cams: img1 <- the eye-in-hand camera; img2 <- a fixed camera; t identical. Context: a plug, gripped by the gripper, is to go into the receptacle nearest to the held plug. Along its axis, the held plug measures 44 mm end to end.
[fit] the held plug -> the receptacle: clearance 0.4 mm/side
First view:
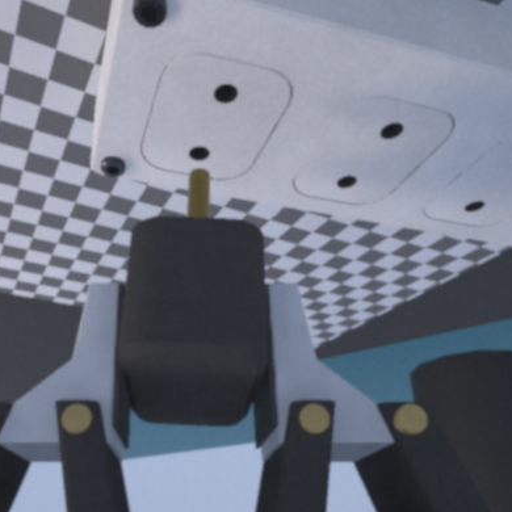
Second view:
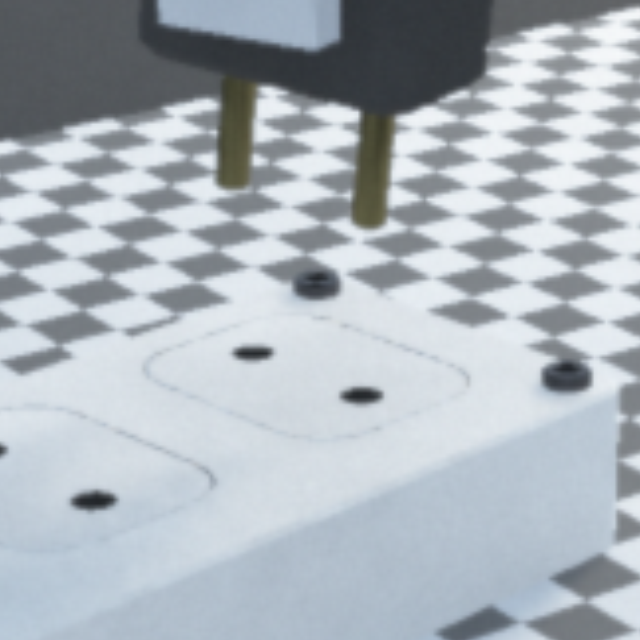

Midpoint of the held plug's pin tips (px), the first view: (198, 205)
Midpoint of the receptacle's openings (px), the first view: (211, 125)
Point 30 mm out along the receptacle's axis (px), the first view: (215, 237)
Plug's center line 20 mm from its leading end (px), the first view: (195, 282)
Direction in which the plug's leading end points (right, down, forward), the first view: [0.05, -0.89, 0.45]
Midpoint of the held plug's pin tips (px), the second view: (299, 206)
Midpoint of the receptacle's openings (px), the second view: (306, 373)
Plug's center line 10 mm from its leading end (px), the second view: (306, 127)
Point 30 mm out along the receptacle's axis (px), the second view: (303, 137)
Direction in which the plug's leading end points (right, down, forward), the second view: [-0.12, 0.93, 0.34]
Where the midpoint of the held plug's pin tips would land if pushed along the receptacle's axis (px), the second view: (301, 360)
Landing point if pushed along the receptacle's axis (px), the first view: (197, 134)

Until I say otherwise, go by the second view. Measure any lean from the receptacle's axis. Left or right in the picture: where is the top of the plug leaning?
Right

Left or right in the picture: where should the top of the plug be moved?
Left

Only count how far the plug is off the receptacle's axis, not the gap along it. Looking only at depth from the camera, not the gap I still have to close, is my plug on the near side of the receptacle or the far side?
It's on the far side.

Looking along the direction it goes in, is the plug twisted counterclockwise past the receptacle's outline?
Yes.

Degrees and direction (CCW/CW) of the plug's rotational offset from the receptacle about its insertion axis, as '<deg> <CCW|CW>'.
15 CCW

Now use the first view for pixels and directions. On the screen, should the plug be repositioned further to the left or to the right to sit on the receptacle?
It should be repositioned further to the right.

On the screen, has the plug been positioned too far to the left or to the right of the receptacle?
It has been positioned too far to the left.
